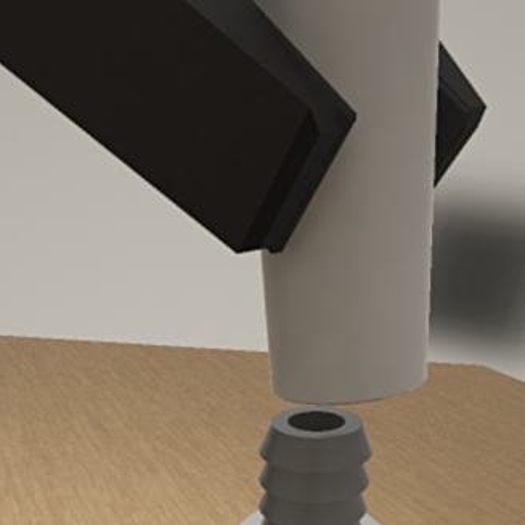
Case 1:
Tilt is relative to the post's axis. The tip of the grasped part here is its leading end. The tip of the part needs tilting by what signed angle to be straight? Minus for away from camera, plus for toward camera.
-3°

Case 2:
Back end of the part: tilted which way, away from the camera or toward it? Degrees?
Away from the camera, 3°

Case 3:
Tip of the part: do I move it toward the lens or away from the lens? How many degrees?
Away from the lens, 3°

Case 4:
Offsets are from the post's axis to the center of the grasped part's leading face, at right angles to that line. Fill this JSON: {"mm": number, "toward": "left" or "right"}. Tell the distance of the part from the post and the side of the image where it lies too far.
{"mm": 4, "toward": "right"}

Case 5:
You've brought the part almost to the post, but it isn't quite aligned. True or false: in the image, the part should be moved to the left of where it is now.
True

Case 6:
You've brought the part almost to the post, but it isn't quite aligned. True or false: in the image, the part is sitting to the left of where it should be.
False

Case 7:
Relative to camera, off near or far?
Near

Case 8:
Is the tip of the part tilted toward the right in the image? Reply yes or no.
yes

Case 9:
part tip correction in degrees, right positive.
-5

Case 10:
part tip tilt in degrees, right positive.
5
